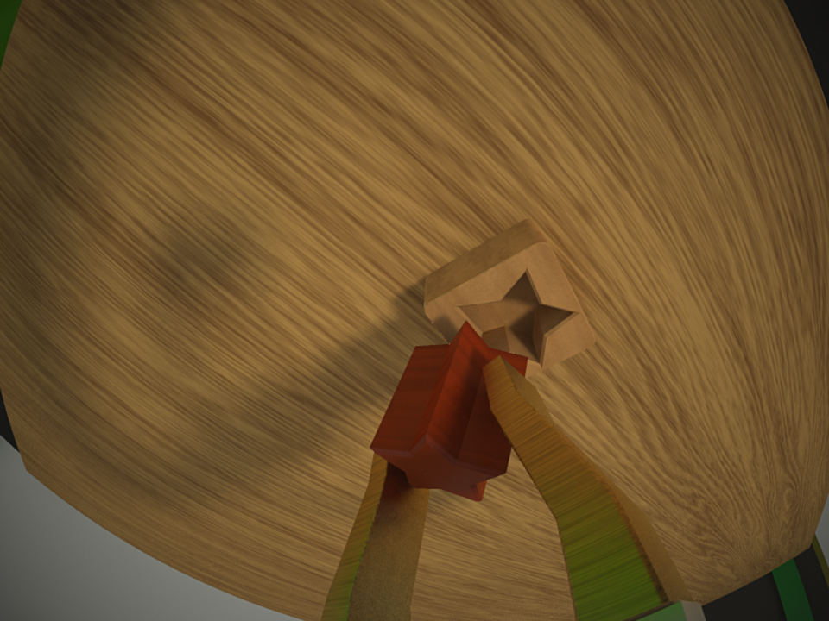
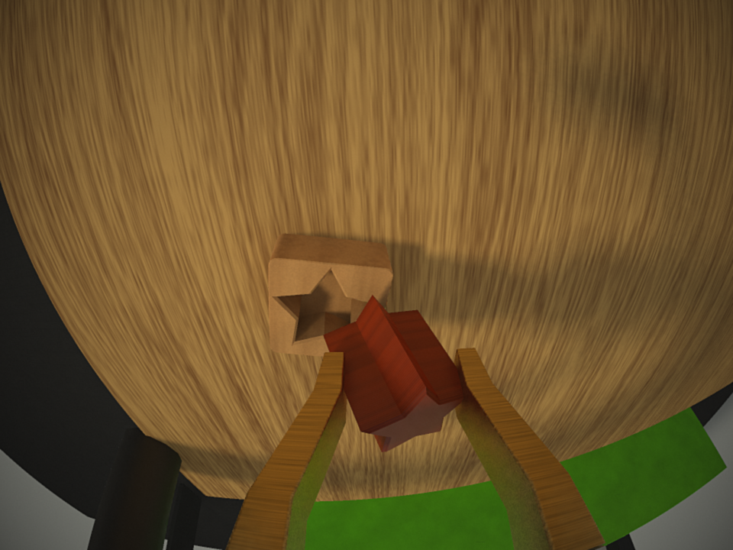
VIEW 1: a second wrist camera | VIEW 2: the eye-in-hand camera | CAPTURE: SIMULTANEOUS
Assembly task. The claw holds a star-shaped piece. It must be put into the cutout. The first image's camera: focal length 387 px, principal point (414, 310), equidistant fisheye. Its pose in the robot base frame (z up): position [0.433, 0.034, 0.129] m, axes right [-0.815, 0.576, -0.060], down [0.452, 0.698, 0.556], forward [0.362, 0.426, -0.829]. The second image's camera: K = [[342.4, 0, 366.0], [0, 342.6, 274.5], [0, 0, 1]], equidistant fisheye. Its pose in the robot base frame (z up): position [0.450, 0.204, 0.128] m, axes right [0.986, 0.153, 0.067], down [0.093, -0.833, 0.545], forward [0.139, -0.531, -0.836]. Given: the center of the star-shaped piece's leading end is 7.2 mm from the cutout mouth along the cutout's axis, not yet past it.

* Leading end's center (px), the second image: (370, 331)
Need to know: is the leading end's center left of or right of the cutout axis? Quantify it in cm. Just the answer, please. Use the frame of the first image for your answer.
1.69 cm left
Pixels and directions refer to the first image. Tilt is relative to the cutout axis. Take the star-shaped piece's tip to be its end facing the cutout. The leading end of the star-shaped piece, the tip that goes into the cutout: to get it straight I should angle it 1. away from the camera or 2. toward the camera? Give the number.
1
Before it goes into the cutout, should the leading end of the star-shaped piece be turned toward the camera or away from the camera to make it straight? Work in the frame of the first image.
away
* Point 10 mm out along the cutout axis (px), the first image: (520, 345)
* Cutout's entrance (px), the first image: (515, 327)
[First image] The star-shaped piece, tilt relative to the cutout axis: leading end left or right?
Right
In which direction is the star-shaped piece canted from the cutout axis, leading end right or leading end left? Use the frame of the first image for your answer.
Right
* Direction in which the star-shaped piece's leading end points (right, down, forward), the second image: [-0.34, -0.58, 0.74]
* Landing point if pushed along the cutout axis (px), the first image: (471, 348)
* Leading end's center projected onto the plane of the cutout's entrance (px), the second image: (369, 319)
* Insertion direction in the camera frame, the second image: [-0.07, -0.54, 0.84]
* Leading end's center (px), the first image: (472, 361)
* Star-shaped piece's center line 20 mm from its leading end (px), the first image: (458, 408)
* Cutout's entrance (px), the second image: (326, 315)
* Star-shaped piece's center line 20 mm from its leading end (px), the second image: (390, 369)
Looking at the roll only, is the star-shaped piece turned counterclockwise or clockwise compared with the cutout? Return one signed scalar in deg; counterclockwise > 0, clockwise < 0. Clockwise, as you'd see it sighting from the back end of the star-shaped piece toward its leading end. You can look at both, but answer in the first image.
10.1
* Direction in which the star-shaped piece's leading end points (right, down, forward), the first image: [0.32, -0.64, 0.70]
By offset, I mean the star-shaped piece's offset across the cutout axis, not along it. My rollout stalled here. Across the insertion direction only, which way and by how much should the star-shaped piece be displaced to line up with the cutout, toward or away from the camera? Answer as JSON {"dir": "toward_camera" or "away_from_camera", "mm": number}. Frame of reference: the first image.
{"dir": "toward_camera", "mm": 6.1}
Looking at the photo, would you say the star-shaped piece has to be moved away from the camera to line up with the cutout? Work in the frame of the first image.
No
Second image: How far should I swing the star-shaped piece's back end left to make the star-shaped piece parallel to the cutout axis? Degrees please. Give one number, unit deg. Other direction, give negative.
16.4
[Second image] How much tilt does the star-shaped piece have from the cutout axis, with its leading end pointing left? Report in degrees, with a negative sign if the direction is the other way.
16.4
